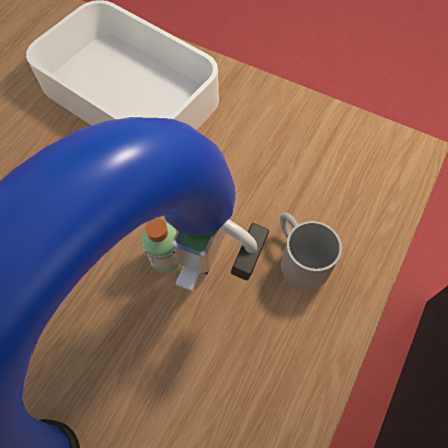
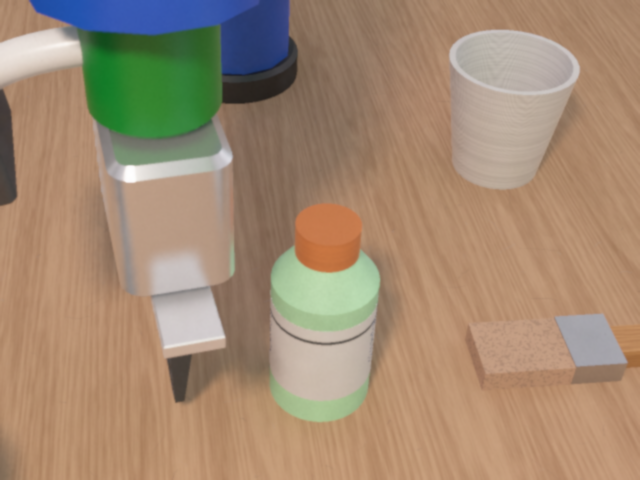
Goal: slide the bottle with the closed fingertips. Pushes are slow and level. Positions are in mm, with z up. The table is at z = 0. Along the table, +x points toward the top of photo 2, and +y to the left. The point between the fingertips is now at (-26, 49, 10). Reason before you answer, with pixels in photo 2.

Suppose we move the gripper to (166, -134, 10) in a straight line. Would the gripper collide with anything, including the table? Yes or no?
Path of the gripper's tip: (178, 394) to (508, 165)
Height above the table: 10 mm to 10 mm
After 46 mm, a finger hits the bottle at (274, 286).
Answer: Yes
